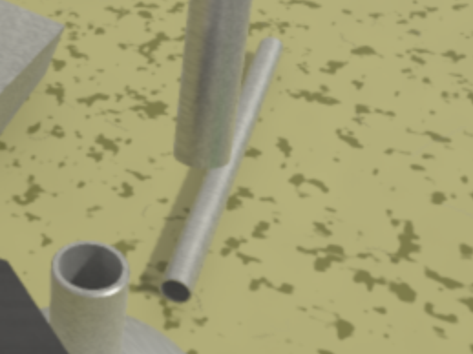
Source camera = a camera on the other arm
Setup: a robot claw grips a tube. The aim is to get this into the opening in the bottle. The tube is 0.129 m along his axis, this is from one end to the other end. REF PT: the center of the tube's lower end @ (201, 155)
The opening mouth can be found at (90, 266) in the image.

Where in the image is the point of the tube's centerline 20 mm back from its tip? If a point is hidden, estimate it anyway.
(216, 33)
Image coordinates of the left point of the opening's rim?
(58, 261)
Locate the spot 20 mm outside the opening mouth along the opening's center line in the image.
(95, 181)
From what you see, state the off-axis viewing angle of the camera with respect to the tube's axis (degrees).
62°
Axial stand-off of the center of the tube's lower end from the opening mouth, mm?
28 mm
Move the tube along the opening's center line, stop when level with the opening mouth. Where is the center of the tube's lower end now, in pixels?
(181, 282)
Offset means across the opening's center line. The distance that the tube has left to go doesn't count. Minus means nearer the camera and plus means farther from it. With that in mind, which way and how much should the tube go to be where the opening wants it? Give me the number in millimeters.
+1 mm
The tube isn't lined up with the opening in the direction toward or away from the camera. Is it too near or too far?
Too near
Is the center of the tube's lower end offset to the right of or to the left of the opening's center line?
right
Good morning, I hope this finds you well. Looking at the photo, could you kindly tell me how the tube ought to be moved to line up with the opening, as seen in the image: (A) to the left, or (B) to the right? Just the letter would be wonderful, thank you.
A
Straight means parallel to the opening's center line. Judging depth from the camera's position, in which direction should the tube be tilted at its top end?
Toward the camera's position
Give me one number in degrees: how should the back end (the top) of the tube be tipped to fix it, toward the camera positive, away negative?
+10°
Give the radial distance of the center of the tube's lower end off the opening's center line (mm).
16 mm
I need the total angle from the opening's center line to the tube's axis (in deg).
10°
